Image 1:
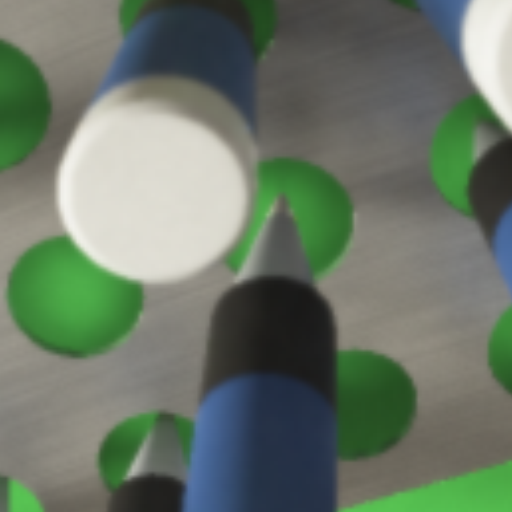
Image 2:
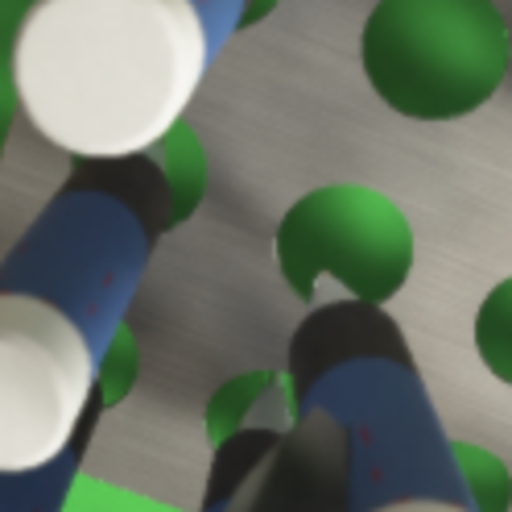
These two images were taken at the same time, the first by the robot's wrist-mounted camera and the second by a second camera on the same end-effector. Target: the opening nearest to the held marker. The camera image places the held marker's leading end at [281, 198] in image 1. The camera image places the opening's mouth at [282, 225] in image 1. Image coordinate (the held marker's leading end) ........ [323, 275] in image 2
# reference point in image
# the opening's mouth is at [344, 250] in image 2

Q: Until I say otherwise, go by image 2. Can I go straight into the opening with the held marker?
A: Not yet. Swing the held marker's back end 7.5° left and 4.8° farther from the camera, pivoting on its leading end. Shift the held marker 3.2 mm right and 4.6 mm closer to the camera. Then slide it straight in.
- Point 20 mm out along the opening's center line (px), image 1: [286, 273]
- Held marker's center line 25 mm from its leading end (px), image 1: [276, 278]
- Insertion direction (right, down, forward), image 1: [0.01, -0.62, 0.78]
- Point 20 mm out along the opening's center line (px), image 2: [340, 295]
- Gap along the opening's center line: 1.3 mm
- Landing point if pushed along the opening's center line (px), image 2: [324, 272]
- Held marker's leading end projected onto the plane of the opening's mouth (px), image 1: [281, 195]
